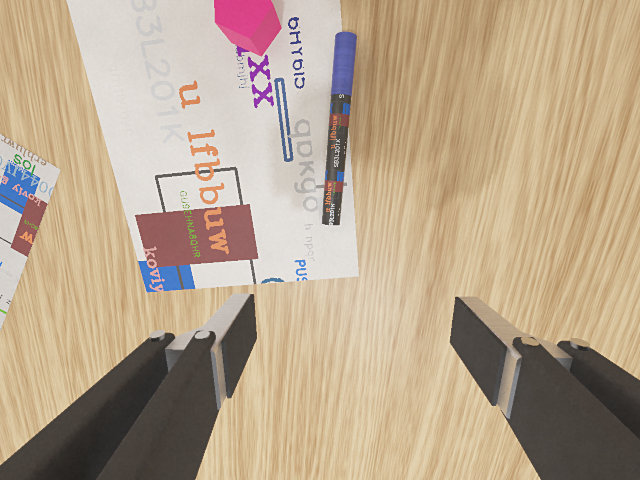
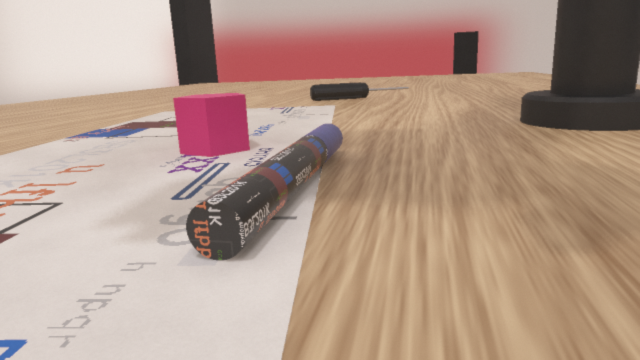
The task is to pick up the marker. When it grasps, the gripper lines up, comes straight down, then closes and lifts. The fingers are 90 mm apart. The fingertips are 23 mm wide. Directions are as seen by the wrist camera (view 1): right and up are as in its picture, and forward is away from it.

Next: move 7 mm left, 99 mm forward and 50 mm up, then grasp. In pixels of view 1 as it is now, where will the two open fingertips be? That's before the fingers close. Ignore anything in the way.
(274, 223) and (385, 223)

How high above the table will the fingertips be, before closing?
22 mm

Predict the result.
The fingers miss it, and close on air.

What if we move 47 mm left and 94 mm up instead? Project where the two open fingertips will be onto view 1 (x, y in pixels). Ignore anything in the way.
(155, 115) and (348, 113)

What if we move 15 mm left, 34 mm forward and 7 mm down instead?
(243, 312) and (397, 315)
